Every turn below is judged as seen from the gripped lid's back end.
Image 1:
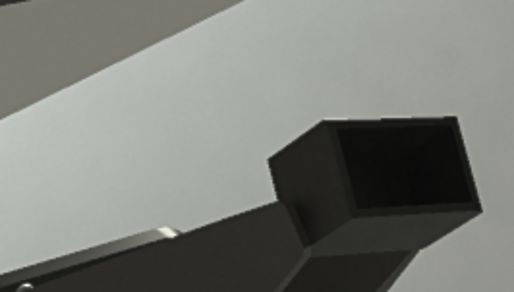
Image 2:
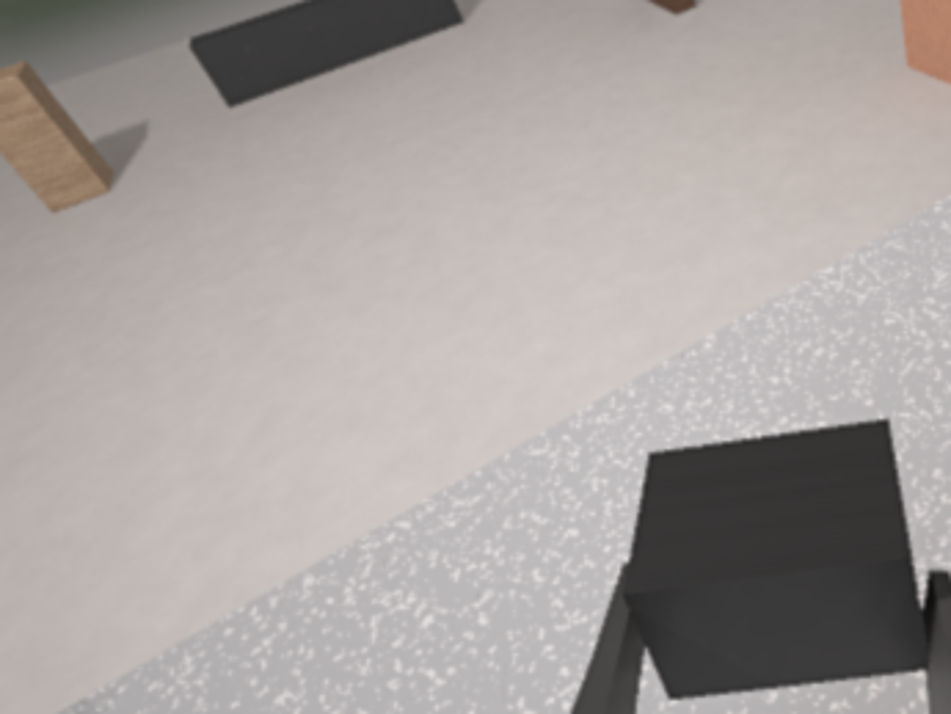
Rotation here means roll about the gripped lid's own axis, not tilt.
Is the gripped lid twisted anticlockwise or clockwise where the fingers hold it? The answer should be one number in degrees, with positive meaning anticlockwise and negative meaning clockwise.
11.2
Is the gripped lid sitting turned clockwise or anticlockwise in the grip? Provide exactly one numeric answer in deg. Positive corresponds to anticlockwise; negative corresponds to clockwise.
11.2
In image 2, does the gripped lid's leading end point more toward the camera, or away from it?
away
